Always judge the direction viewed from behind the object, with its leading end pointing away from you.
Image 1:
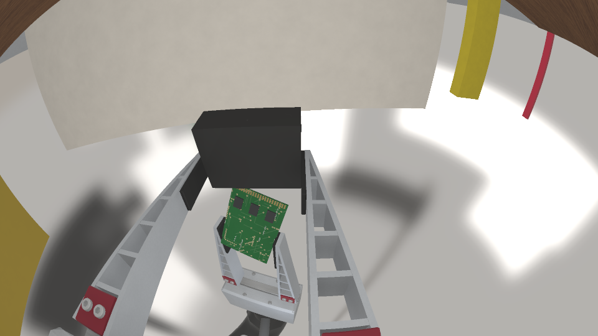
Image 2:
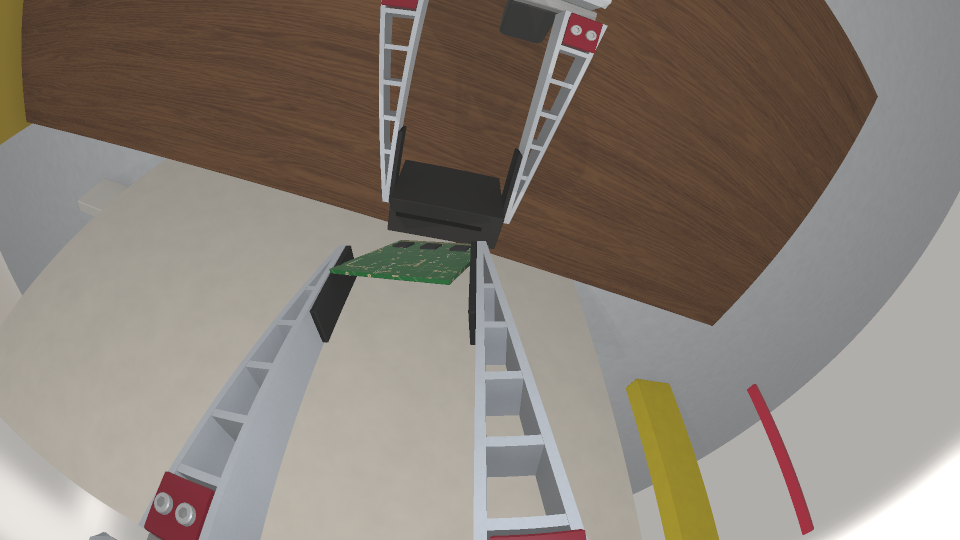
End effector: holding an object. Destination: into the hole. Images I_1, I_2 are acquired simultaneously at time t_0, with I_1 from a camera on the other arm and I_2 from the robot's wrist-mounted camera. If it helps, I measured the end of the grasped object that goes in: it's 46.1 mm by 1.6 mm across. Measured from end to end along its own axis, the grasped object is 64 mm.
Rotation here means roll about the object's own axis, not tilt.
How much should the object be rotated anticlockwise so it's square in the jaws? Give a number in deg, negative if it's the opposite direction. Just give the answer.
+2.8

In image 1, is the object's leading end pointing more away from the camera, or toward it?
toward

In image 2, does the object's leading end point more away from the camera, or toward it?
away

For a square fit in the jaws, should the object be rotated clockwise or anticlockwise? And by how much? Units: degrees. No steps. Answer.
anticlockwise, 2.8°
